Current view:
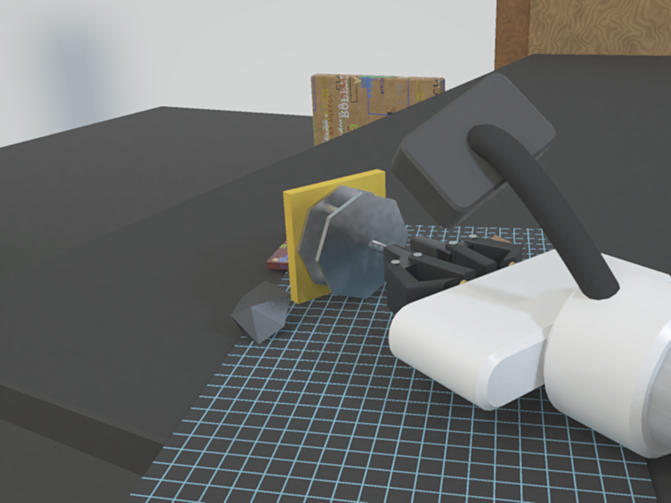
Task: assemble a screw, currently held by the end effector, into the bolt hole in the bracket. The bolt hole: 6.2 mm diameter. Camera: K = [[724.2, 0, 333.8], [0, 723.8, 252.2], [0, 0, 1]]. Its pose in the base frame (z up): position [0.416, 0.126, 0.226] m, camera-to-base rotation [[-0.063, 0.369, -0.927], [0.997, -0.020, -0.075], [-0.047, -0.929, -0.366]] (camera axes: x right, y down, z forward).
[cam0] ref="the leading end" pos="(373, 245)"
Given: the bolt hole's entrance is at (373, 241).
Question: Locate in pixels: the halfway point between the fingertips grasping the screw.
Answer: (402, 258)
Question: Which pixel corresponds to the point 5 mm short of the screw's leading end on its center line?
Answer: (378, 247)
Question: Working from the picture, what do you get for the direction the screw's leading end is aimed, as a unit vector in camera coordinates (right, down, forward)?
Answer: [-0.57, -0.28, 0.77]
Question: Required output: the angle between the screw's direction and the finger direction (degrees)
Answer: 0
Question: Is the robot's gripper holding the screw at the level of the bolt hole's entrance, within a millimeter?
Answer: Yes
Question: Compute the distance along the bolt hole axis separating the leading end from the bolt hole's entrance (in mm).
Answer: 0.1
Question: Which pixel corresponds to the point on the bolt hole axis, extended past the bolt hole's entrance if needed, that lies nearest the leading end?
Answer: (373, 241)
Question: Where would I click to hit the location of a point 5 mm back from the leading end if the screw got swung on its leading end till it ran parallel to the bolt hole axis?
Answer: (378, 247)
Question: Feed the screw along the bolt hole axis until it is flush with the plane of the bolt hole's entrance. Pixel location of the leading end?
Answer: (372, 245)
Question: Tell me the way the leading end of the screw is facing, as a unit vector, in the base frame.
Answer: [-0.78, -0.62, 0.00]
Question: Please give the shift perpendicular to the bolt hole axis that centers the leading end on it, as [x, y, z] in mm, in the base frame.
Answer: [-0.3, 0.4, 2.0]
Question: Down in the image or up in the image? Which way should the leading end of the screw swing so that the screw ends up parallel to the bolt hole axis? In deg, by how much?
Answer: 0 degrees
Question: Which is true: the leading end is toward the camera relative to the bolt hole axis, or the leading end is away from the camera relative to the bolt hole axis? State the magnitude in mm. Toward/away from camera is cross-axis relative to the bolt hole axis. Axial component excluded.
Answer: 0.6 mm away
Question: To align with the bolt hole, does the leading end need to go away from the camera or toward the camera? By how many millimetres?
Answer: 0.6 mm toward
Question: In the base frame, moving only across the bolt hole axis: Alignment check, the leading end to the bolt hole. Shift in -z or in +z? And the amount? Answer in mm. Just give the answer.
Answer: 2.0 mm +z
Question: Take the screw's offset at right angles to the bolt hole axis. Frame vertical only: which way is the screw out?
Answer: Toward the bottom
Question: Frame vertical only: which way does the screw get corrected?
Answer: Toward the top
